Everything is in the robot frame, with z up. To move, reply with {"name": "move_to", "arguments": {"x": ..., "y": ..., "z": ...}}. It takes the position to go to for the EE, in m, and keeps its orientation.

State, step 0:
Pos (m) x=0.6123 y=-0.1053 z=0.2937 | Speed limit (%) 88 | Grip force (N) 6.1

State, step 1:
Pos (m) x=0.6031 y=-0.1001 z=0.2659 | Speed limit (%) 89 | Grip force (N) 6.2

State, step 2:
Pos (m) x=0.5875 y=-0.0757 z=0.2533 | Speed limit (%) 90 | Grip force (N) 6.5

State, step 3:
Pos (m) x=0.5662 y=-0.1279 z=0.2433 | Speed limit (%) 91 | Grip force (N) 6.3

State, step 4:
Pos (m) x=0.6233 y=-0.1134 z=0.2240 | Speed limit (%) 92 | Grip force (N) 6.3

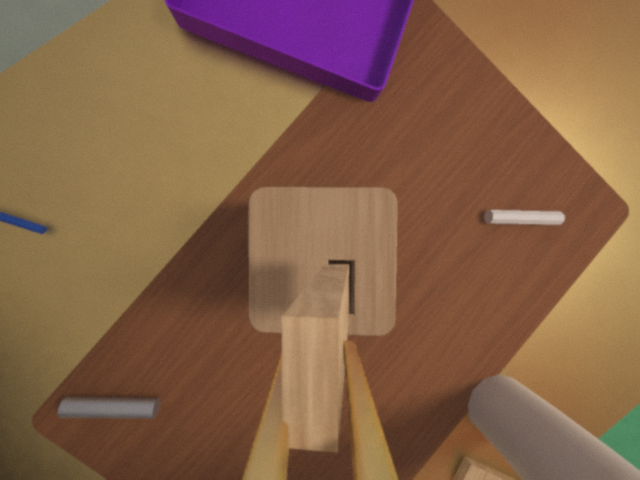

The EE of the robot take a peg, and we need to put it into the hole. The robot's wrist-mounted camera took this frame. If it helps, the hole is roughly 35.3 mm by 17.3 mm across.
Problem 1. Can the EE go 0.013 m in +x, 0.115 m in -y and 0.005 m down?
{"name": "move_to", "arguments": {"x": 0.6363, "y": -0.2284, "z": 0.2190}}
